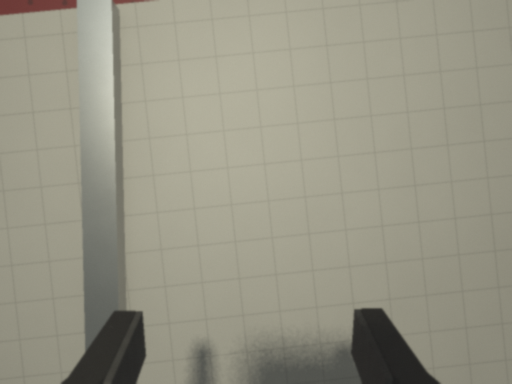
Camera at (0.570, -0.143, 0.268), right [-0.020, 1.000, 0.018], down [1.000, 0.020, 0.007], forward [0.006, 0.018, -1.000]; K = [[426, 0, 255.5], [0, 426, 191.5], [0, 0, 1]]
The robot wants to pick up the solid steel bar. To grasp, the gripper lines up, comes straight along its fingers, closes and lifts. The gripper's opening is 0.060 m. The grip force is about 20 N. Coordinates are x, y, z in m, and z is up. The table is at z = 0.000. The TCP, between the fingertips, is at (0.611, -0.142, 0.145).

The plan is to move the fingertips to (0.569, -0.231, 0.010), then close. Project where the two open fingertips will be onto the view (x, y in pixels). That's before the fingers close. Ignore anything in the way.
(52, 186) and (152, 185)

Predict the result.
It's held firmly, and lifts cleanly.
